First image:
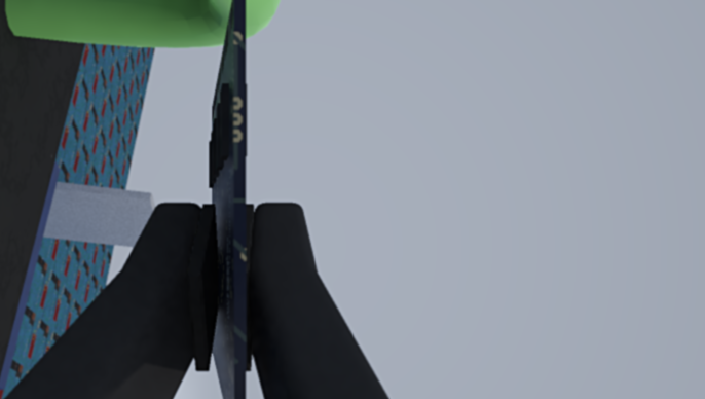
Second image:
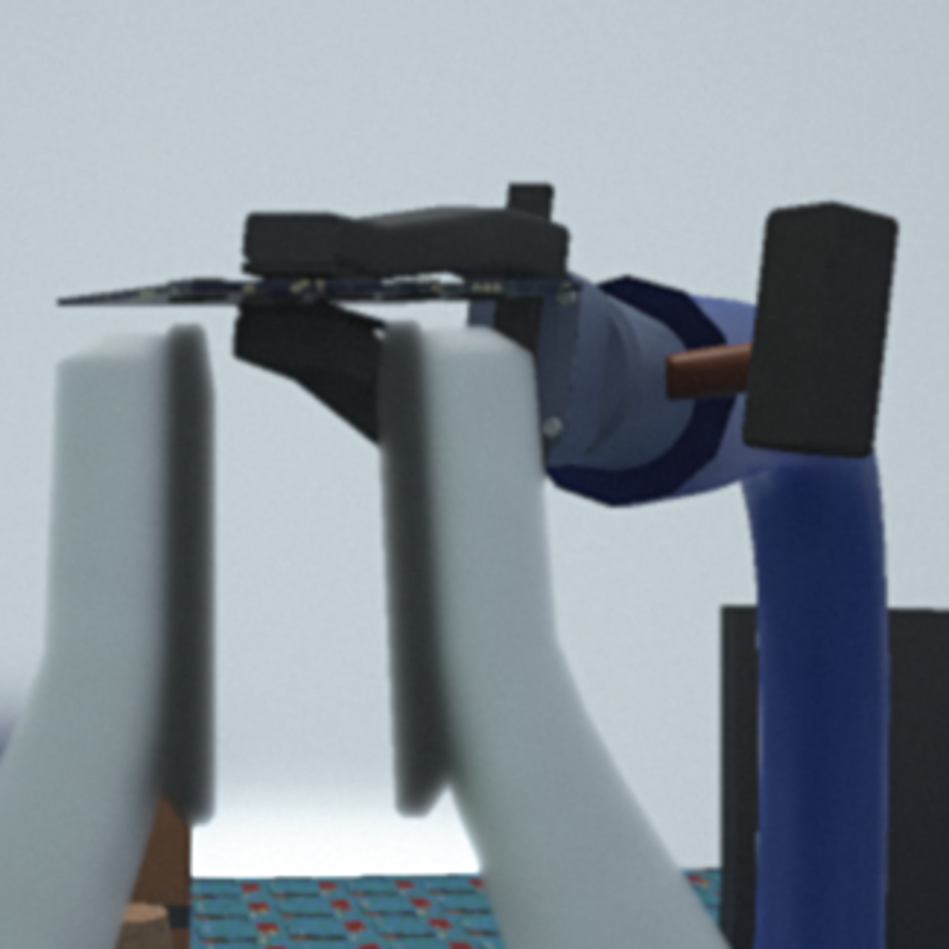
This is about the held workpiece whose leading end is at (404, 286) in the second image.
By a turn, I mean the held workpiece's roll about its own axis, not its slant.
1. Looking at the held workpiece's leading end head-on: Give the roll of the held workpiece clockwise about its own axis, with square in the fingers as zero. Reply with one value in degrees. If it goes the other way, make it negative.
-9

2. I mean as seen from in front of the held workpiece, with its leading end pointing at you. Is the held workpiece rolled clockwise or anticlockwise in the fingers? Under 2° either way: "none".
anticlockwise
